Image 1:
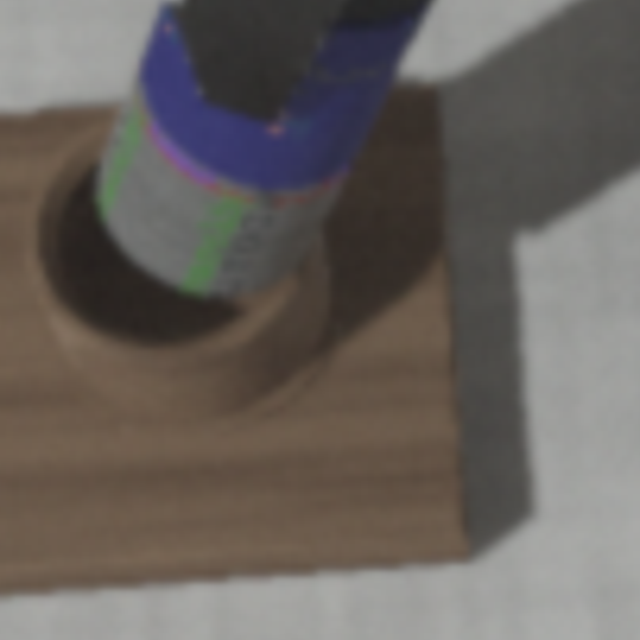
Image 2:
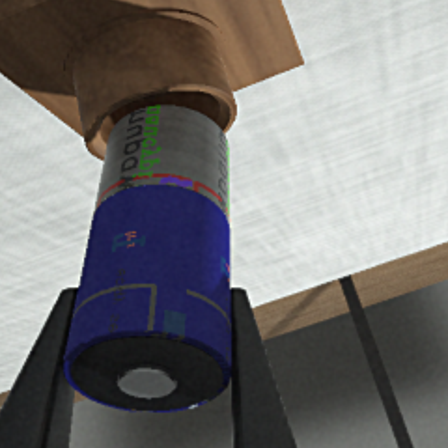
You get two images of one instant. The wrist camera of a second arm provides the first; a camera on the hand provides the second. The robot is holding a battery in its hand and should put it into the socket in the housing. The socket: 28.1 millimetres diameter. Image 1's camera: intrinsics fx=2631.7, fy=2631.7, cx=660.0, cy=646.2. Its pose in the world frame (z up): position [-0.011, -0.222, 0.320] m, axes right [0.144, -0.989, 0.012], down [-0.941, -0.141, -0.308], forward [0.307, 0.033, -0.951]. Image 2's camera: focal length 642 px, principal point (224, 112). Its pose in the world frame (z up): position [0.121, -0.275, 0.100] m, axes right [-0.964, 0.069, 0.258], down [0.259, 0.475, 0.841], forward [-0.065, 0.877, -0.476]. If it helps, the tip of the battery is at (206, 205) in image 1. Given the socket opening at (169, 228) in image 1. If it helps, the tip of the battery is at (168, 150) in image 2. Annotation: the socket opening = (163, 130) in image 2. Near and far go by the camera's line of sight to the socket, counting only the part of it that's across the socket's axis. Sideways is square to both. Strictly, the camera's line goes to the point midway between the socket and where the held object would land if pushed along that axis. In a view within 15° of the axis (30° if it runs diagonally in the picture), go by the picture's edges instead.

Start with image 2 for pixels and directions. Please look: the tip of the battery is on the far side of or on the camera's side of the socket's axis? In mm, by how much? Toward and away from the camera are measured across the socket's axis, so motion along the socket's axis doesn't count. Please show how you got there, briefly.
Image 2: tip at (168, 150), socket at (163, 130)
Image 1: tip at (206, 205), socket at (169, 228)
Let g be the gap along the axis, d the offset away from image 2's camera, and s the offset to the right in image 2
s ≈ 0.1 mm
In image 2 it looks 4.5 mm out along the axis: 0.88 g + 0.47 d = 4.5
In image 1 it looks 5.1 mm across the axis (right is positive): -0.85 d - 0.52 s = 5.1
Solving: g = 8.4 mm, d = -6.1 mm
Answer: Camera's side, 6.1 mm
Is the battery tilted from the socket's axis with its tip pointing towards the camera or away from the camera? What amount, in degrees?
Away, 21 degrees
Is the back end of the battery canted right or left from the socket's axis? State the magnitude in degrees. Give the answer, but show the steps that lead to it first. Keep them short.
Tip at (168, 150)
50 mm back along its center line: (147, 377)
If it were straight, that would be at (230, 397)
The difference has a component of 70.8 px left
At about 6.11 px/mm, that's 70.8 / 6.11 = 11.6 mm
Its back end leans asin(11.6 / 50) = 13° that way, so its tip points right
Answer: Left, 13 degrees
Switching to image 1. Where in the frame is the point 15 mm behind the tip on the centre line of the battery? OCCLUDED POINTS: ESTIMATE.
(239, 130)
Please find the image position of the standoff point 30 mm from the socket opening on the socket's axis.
(124, 104)
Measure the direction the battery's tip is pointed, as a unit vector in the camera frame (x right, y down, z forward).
[-0.39, 0.44, 0.81]
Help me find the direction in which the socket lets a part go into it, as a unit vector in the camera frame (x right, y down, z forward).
[-0.01, 0.31, 0.95]
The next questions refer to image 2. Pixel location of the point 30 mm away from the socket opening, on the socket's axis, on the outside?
(194, 254)
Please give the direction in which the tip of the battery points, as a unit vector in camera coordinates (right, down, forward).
[0.00, -0.65, 0.76]
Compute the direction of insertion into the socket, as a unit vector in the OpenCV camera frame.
[-0.26, -0.84, 0.48]
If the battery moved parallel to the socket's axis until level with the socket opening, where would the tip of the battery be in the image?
(160, 117)
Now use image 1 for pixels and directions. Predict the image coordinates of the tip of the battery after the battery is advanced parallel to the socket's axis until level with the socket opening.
(216, 237)
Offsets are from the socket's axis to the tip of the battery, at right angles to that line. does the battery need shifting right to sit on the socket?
no
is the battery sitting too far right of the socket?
yes
